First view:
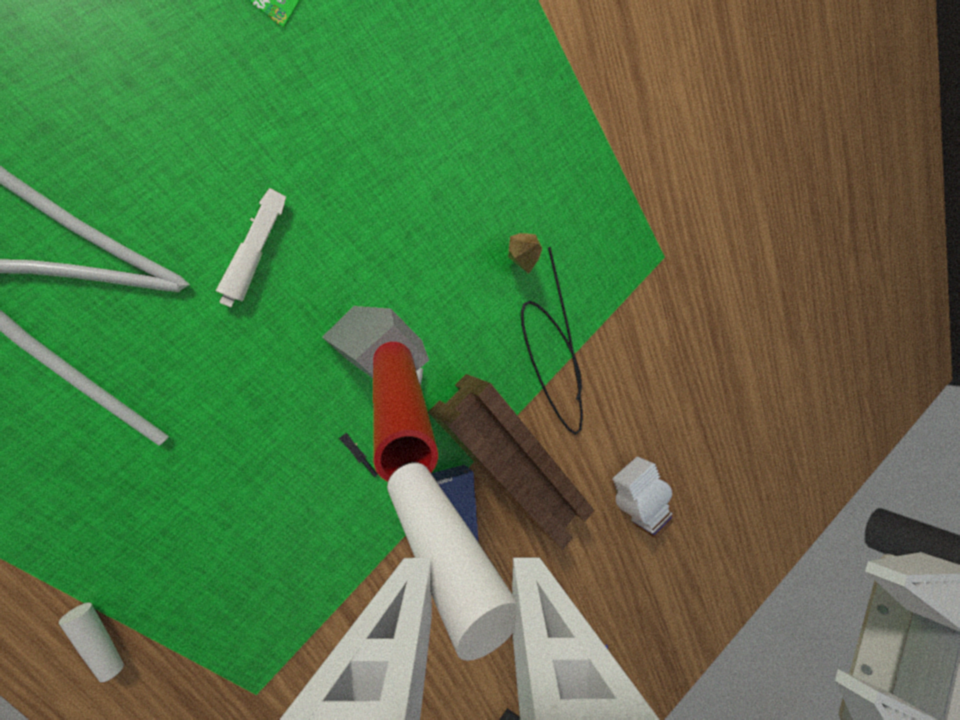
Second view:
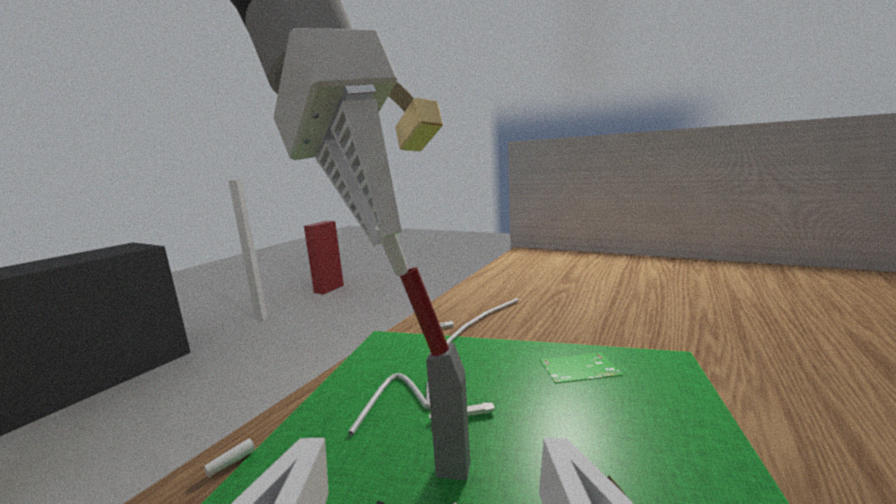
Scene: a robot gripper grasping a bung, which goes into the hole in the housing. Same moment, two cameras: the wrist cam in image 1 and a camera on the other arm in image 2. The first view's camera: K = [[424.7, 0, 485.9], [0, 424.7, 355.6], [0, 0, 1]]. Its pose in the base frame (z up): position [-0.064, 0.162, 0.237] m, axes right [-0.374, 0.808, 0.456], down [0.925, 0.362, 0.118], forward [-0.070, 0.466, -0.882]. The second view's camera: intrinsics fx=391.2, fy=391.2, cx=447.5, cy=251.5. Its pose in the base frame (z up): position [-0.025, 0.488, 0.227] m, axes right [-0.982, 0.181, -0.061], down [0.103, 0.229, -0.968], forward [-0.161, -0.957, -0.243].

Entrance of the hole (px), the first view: (406, 458)
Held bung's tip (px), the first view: (408, 481)
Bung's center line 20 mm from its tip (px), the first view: (443, 544)
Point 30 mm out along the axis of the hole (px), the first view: (419, 553)
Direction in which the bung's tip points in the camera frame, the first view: [-0.49, -0.41, 0.77]
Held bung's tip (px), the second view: (401, 271)
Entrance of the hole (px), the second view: (408, 270)
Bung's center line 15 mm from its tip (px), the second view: (395, 254)
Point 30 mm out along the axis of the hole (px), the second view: (393, 234)
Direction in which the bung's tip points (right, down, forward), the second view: [0.27, 0.85, 0.45]
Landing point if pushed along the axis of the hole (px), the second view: (402, 273)
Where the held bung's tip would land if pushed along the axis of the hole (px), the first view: (408, 477)
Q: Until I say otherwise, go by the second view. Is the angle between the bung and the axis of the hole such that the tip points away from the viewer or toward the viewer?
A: Away
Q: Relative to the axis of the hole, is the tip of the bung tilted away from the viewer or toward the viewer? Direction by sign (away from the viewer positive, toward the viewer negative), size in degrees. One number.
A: +17
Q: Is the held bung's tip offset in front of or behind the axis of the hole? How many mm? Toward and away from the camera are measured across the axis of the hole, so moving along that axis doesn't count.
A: 2.6 mm in front
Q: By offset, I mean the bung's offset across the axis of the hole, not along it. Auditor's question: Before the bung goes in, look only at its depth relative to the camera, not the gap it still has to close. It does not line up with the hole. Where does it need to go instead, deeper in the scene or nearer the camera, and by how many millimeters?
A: Deeper in the scene, 2.6 mm
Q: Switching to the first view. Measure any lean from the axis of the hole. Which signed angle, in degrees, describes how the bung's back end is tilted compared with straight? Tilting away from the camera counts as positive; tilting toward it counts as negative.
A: +8°
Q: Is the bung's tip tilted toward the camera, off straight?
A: Yes.
